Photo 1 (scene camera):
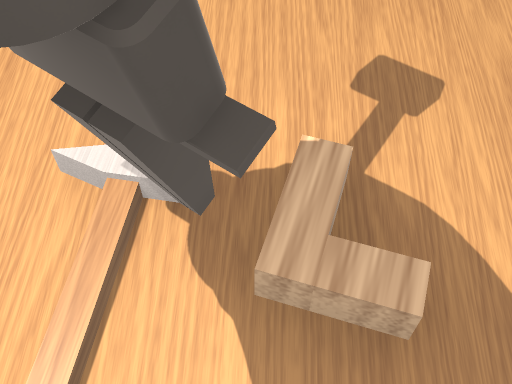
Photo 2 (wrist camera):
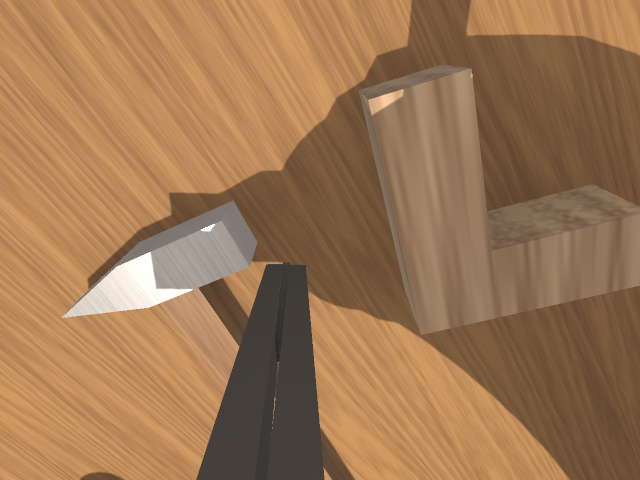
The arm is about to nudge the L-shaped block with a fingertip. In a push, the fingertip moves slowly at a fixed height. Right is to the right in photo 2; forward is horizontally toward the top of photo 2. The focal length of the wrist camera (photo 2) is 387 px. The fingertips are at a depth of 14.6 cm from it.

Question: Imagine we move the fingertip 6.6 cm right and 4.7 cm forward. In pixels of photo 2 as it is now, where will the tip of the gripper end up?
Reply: [484, 150]

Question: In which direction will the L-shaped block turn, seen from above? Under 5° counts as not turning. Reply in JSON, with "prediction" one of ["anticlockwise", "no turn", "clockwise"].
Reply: {"prediction": "clockwise"}
